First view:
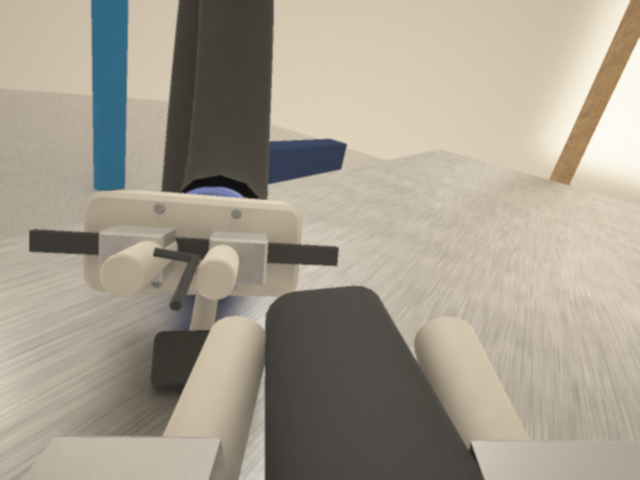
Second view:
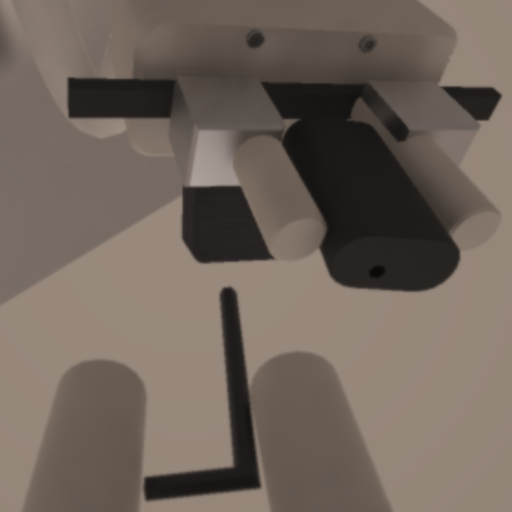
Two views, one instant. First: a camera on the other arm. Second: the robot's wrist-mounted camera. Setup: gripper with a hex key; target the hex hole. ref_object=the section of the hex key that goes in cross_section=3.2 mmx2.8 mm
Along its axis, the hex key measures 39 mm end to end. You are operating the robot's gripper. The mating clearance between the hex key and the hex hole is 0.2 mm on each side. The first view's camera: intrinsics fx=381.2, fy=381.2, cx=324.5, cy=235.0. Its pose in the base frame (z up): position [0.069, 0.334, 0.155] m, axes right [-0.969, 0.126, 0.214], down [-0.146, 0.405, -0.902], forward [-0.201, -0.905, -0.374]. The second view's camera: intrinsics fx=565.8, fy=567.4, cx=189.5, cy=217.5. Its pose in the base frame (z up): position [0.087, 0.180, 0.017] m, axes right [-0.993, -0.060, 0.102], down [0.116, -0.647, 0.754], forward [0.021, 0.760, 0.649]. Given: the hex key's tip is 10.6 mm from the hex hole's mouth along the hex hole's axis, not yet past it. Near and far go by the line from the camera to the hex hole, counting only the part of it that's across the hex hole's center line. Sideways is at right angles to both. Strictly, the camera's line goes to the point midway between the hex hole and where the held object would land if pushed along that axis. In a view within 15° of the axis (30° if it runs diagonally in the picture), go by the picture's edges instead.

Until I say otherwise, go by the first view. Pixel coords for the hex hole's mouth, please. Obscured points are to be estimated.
(311, 309)
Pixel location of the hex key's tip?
(175, 305)
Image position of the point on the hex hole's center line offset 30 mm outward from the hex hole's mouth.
(300, 259)
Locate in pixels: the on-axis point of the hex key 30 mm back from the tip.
(191, 266)
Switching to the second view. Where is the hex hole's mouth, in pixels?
(377, 271)
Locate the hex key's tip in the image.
(227, 292)
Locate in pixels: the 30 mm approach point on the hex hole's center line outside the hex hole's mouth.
(435, 391)
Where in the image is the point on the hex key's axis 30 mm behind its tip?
(241, 427)
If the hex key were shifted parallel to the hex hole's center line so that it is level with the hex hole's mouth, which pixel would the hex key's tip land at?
(222, 255)
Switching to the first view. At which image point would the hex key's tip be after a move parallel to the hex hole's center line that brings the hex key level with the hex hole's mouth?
(164, 329)
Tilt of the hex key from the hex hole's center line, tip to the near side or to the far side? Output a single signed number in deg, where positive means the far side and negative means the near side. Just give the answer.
-4.6
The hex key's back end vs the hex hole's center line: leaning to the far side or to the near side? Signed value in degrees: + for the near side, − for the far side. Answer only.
-4.6
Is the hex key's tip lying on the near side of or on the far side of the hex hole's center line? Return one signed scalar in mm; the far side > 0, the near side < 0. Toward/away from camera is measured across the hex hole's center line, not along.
8.1
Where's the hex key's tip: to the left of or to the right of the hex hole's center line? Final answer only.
Left
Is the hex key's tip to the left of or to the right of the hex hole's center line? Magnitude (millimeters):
Left, 32.0 mm
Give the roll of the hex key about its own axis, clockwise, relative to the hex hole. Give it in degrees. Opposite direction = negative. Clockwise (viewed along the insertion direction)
-17.1
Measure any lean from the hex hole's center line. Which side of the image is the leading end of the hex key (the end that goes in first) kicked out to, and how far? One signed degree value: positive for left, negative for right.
-2.1°
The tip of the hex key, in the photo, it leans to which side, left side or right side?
right
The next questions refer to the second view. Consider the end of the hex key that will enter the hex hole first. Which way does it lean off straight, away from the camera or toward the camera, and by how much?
Away from the camera, 5.0°
